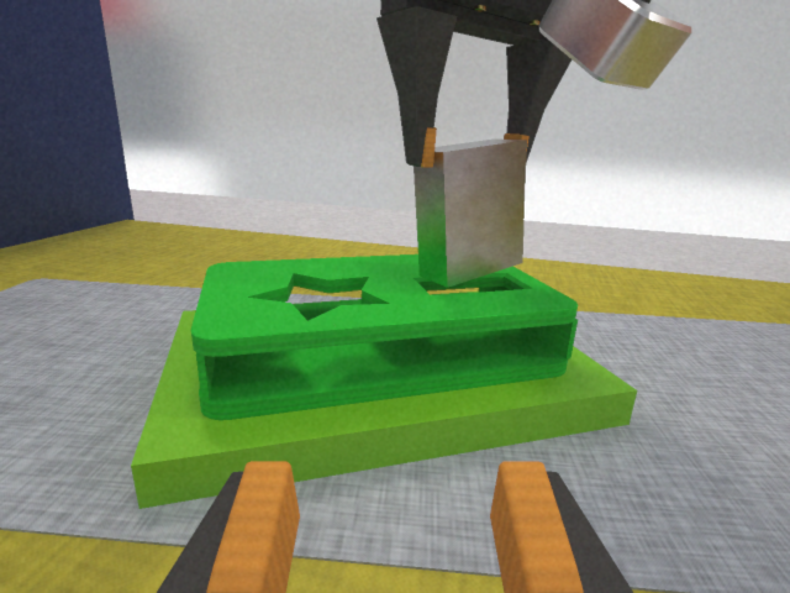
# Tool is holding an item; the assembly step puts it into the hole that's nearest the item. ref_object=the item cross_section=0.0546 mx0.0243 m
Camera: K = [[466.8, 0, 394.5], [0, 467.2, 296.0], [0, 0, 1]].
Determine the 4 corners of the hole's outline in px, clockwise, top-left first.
(417, 278), (505, 273), (528, 287), (433, 294)
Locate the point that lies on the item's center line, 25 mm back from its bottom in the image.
(471, 225)
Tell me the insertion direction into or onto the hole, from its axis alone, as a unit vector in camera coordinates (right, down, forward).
[-0.04, 0.94, 0.34]
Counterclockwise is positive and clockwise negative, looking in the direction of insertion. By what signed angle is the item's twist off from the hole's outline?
+17°
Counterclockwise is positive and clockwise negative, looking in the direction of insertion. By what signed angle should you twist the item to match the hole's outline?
-17°
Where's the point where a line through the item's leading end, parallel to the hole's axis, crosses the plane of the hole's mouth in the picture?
(470, 282)
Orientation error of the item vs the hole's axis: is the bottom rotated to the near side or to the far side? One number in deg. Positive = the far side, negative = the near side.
3
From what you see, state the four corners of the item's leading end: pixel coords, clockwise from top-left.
(419, 275), (492, 253), (522, 262), (447, 287)
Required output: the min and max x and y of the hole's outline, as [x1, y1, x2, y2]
[417, 273, 528, 294]
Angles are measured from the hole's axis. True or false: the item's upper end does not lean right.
true
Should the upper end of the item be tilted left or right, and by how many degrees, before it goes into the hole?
Right, 6 degrees
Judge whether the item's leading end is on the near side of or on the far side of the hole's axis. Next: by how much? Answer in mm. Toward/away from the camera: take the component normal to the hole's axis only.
Can't tell exactly from this view: somewhere between 5.0 mm to the near side and 5.0 mm to the far side. I'd look again from closer, or from another side.
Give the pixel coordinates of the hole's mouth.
(472, 283)
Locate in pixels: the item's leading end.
(471, 269)
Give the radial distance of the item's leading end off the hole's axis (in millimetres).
2.0
